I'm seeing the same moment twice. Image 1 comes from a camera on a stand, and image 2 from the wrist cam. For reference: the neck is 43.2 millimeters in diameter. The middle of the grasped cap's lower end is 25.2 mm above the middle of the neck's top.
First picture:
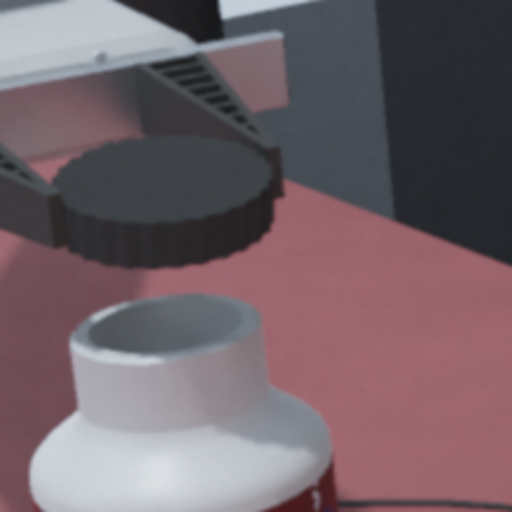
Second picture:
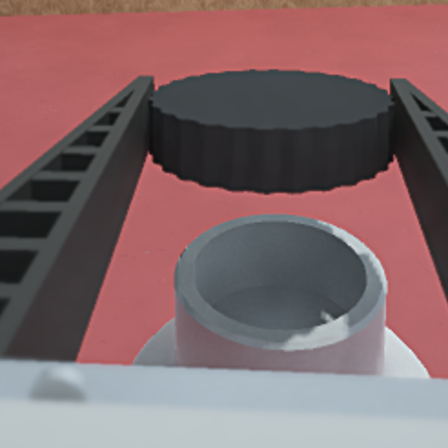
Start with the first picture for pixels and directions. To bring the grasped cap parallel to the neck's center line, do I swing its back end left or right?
left

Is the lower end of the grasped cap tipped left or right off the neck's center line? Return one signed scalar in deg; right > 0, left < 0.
-2.8

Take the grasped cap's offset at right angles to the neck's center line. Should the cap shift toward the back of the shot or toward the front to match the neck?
Toward the back

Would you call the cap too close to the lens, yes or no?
Yes

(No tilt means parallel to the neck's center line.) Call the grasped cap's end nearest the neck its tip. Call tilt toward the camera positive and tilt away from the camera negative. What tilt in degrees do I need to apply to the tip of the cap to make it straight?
+7.7°

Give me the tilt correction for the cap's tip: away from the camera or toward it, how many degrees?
Toward the camera, 7.7°
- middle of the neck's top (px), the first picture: (166, 325)
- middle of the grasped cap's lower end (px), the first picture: (165, 222)
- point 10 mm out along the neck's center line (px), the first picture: (161, 283)
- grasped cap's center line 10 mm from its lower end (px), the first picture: (162, 181)
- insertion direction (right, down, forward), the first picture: [0.06, 0.95, 0.29]
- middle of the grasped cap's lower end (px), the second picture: (270, 148)
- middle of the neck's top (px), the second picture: (278, 269)
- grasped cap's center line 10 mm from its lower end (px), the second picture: (270, 99)
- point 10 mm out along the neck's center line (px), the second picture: (278, 224)
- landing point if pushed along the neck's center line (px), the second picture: (270, 259)
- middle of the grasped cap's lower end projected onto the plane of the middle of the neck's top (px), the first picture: (178, 327)
